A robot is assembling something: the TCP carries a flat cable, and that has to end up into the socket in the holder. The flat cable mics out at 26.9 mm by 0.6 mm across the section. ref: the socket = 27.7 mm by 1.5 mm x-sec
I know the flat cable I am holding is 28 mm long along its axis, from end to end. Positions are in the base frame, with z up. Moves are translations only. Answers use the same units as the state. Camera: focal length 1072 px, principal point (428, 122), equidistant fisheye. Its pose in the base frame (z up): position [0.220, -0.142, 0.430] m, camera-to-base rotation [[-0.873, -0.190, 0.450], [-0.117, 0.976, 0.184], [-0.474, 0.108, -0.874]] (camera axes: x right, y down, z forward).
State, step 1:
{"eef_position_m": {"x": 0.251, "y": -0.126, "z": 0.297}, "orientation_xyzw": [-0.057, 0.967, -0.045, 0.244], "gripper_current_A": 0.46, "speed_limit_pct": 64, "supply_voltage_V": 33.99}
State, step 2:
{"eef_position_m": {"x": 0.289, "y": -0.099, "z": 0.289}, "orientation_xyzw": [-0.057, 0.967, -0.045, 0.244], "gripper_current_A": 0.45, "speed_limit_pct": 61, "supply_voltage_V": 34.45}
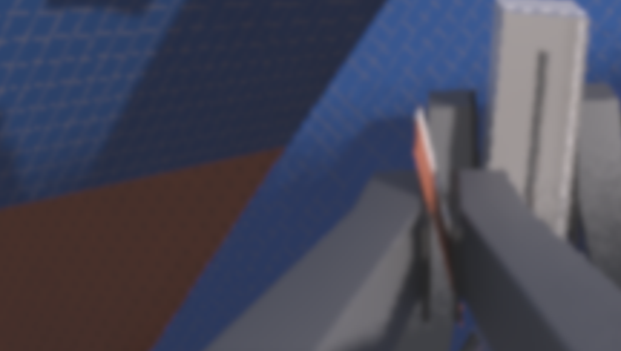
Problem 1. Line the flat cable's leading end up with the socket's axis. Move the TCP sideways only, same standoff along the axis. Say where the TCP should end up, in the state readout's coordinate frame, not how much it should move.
{"x": 0.276, "y": -0.108, "z": 0.282}
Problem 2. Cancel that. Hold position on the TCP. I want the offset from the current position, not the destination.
{"x": 0.000, "y": 0.000, "z": 0.000}
